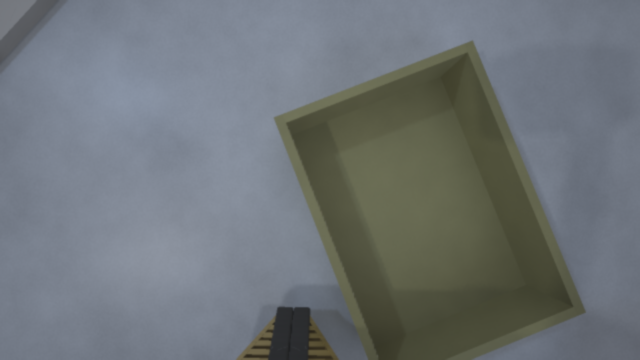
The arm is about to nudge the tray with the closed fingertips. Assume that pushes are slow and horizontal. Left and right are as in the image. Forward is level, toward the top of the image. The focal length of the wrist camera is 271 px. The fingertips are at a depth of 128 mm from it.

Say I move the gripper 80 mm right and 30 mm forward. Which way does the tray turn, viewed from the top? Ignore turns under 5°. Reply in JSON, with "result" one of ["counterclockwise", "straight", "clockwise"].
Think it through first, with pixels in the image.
The push goes from (294, 321) to (463, 257).
In the image, it goes mostly right.
The center of mass is at (412, 210).
The push's line passes below the center of mass.
Pushing right, below the center of mass, turns it counterclockwise.
Answer: {"result": "counterclockwise"}

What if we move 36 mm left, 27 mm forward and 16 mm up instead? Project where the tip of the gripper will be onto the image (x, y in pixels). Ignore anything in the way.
(204, 275)

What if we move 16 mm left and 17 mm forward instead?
(260, 285)
